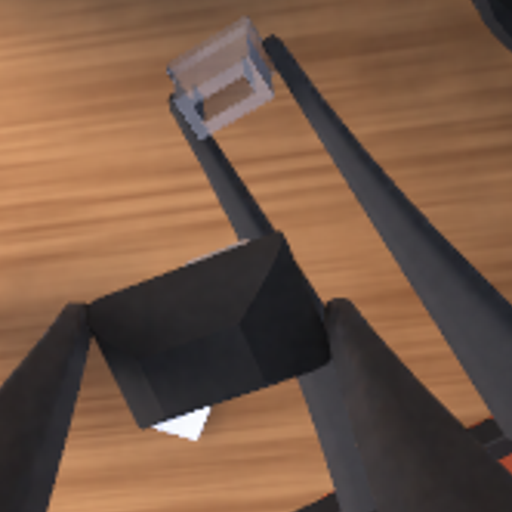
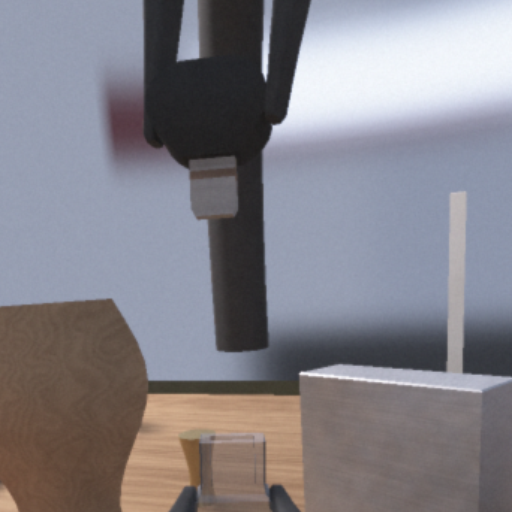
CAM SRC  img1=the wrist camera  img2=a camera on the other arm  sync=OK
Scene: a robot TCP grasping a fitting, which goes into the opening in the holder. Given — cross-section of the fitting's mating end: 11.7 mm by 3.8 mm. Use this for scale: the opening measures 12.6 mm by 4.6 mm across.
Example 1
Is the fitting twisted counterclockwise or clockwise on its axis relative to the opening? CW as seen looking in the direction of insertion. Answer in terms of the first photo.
clockwise
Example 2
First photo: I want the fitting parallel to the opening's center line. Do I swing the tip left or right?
left
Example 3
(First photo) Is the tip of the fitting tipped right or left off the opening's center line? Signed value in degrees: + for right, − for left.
4.8
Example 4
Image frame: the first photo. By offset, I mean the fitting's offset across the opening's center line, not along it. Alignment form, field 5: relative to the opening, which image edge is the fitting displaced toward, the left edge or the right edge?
Left edge
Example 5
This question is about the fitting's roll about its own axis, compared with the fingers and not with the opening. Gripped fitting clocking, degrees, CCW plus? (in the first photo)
+22.7°
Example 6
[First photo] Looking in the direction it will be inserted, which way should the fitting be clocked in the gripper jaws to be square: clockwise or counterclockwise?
Clockwise
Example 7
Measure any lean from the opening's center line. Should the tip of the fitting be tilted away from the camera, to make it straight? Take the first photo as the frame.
No
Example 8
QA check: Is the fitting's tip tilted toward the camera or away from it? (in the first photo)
The tip is tilted 7.3° away from the camera.
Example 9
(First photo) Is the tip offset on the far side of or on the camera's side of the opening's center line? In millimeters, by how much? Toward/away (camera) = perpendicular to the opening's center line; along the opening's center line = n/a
3.7 mm to the far side
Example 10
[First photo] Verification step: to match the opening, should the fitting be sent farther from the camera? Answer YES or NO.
NO
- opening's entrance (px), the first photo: (224, 99)
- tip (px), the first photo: (221, 258)
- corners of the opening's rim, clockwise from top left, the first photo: (192, 105), (244, 75), (255, 93), (204, 122)
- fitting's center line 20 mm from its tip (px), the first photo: (211, 312)
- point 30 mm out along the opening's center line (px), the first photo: (227, 159)
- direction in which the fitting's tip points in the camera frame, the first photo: [0.11, -0.30, 0.95]
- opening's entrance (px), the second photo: (232, 437)
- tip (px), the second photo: (214, 216)
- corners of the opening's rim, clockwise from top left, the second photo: (210, 436), (254, 435), (254, 439), (210, 440)
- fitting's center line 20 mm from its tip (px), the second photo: (212, 137)
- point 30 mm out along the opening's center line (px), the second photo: (230, 332)
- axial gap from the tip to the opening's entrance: 59.9 mm
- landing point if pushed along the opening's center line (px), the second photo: (220, 440)
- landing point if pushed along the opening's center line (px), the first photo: (215, 116)
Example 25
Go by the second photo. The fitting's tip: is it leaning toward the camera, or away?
toward
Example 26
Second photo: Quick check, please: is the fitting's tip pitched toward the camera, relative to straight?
Yes
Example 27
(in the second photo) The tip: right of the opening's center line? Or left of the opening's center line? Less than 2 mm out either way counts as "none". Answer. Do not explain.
left
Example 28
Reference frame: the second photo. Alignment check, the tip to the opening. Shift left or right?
right
